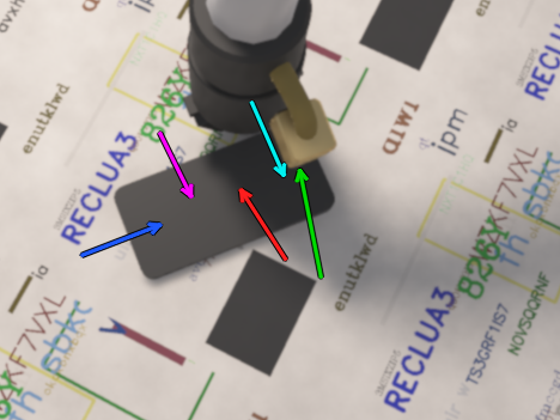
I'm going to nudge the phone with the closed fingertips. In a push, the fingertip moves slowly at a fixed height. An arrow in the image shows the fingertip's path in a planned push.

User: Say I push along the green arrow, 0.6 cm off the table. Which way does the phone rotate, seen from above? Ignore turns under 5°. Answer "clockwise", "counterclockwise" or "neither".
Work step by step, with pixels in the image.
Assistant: The push goes from (321, 276) to (299, 170).
In the image, it goes mostly up.
The center of mass is at (224, 199).
The push's line passes right of the center of mass.
Pushing up, right of the center of mass, turns it counterclockwise.
Answer: counterclockwise
